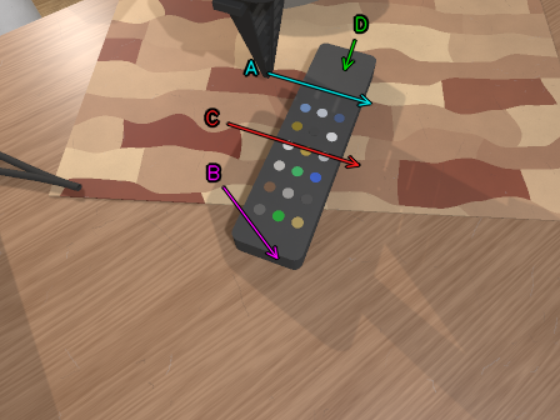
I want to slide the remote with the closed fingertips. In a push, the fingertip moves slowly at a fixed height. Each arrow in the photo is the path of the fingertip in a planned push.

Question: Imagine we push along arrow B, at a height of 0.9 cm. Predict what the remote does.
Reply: It slides, and turns counterclockwise by about 15° (seen from above).
